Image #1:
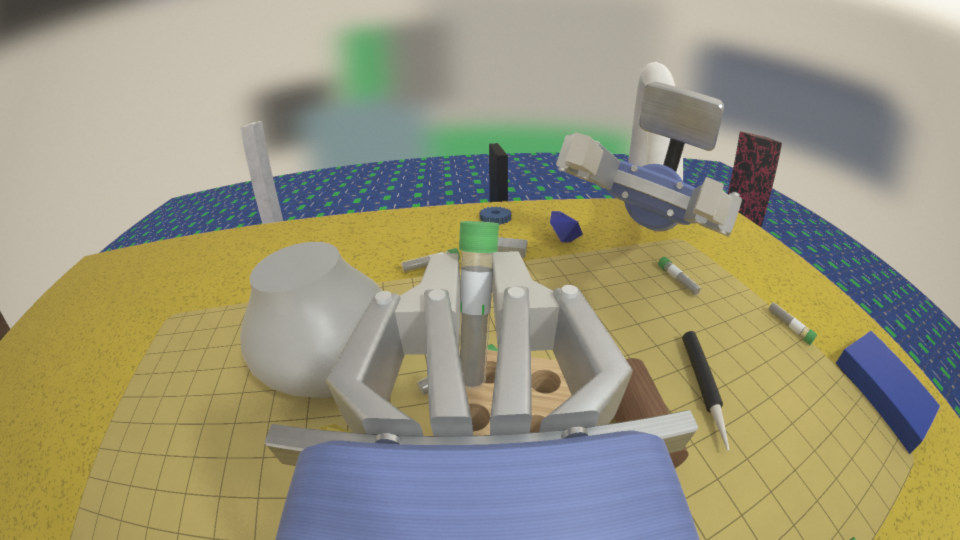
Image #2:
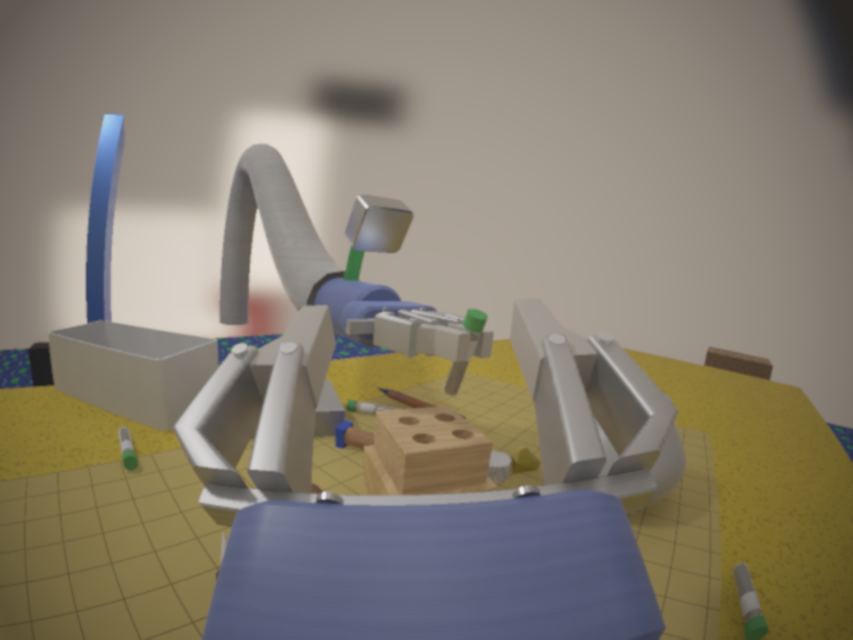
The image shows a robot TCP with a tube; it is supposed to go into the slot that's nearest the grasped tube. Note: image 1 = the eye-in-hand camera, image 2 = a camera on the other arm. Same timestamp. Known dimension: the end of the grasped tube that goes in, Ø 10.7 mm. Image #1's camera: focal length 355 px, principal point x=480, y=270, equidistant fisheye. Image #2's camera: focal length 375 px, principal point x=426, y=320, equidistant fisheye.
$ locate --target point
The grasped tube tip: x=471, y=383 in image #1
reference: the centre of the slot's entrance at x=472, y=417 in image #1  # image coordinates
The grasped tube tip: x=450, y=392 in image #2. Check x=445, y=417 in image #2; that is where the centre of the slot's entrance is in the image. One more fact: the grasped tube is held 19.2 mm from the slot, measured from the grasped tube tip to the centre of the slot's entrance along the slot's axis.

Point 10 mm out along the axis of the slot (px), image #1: x=471, y=402
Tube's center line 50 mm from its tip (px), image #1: x=478, y=249
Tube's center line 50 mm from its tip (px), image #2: x=473, y=326
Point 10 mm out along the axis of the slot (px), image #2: x=446, y=403
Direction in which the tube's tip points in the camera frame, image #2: [-0.23, 0.86, 0.45]
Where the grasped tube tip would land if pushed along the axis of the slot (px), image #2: x=447, y=418
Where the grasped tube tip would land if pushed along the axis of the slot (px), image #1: x=473, y=412

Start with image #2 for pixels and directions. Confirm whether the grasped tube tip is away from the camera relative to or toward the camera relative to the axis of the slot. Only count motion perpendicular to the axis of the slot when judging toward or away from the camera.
Toward

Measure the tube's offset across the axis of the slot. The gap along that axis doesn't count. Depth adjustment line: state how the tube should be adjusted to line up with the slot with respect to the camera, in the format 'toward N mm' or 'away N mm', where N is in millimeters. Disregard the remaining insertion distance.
away 1.8 mm

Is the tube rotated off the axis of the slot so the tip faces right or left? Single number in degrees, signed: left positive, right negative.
+10.5

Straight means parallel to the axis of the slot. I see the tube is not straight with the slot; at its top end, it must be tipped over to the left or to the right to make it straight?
It must be tipped to the left.

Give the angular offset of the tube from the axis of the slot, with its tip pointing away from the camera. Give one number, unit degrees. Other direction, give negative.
+17.8

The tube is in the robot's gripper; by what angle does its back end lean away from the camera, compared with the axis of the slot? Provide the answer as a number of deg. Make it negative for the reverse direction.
-17.8
